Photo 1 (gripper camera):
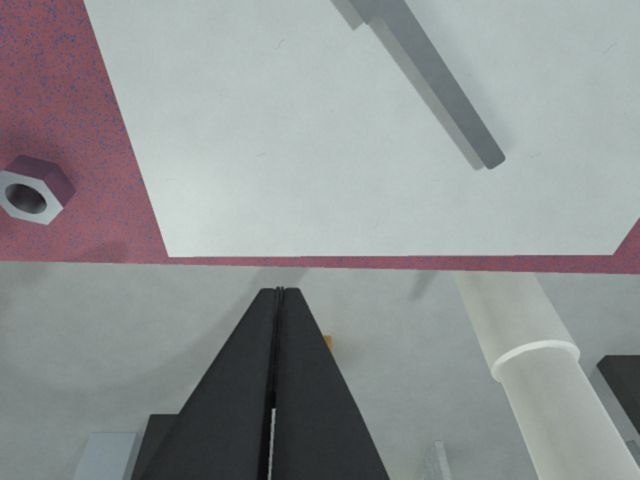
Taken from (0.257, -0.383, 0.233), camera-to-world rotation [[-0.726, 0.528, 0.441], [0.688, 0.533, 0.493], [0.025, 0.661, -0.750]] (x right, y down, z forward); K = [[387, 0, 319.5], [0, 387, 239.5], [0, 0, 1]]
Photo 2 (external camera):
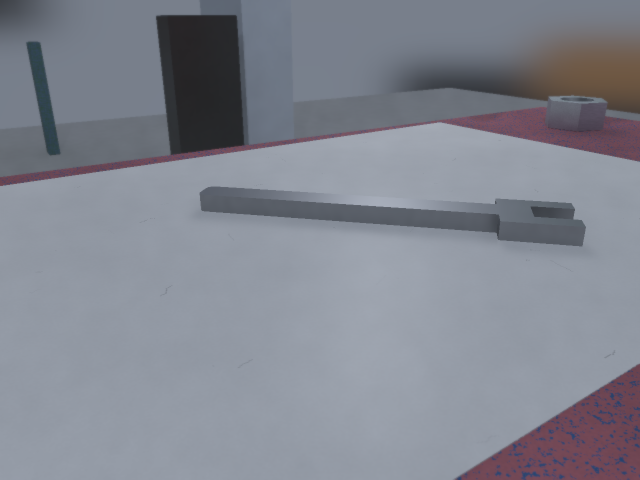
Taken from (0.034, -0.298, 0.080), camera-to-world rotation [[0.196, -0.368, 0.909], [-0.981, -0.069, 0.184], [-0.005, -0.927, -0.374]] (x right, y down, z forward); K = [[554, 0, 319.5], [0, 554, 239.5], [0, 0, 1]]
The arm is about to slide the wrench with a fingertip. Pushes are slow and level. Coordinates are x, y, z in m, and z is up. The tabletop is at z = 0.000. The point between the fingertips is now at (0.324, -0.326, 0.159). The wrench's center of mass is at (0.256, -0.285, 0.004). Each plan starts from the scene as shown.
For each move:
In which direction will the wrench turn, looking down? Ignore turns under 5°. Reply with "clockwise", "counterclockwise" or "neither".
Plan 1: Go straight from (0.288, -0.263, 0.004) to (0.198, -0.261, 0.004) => counterclockwise
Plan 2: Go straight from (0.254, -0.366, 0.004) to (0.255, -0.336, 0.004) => neither
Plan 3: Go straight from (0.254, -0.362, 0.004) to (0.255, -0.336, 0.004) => neither
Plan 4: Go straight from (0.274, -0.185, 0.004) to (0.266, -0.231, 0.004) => neither
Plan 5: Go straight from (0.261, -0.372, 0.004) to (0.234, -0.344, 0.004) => clockwise
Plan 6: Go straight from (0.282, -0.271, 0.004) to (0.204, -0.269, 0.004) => counterclockwise
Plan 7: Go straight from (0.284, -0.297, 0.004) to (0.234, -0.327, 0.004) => clockwise
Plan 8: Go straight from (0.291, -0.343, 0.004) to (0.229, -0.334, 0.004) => clockwise
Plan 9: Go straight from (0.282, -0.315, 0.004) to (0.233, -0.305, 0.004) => clockwise
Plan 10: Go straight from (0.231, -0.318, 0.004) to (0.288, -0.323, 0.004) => counterclockwise
